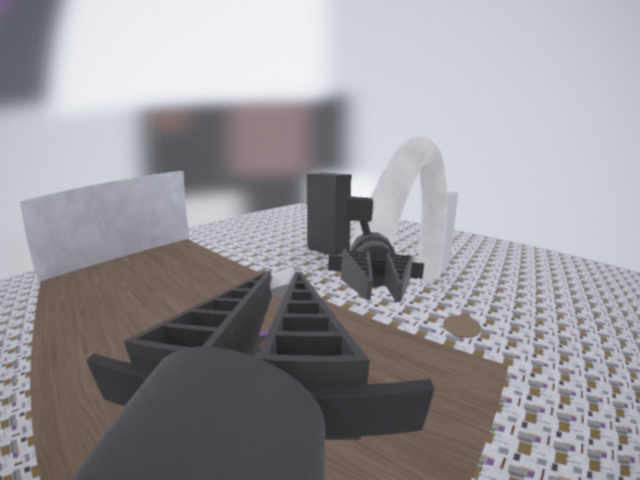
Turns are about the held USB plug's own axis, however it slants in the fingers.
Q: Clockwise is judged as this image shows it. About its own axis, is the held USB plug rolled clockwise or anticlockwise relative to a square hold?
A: anticlockwise
